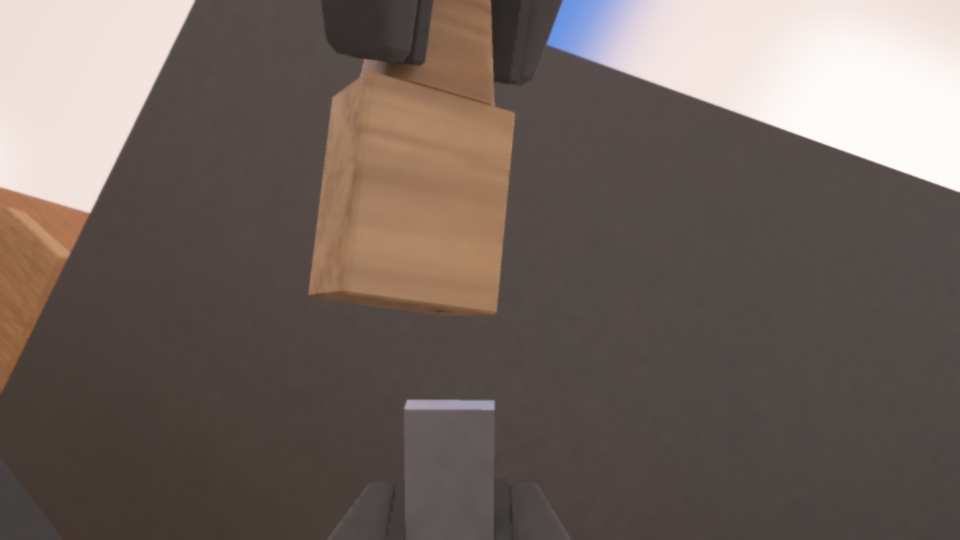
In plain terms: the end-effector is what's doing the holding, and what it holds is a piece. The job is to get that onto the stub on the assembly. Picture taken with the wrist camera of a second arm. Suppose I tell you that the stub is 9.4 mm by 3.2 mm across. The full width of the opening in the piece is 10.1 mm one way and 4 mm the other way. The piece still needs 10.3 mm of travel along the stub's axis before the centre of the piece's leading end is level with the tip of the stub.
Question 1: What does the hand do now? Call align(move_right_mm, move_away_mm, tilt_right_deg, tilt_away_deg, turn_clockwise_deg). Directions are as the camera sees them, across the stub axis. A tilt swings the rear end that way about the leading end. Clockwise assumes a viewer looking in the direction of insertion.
align(5.0, -1.3, -6, -15, 30)
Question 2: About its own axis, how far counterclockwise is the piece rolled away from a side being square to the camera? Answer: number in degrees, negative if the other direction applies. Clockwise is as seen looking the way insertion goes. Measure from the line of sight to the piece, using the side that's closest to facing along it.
24
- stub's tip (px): [450, 404]
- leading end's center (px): [401, 306]
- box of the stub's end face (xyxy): [403, 399, 494, 409]
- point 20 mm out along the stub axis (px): [449, 214]
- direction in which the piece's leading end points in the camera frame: [-0.09, 0.99, -0.12]
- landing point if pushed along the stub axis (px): [403, 402]
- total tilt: 16 degrees
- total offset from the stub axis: 5.1 mm
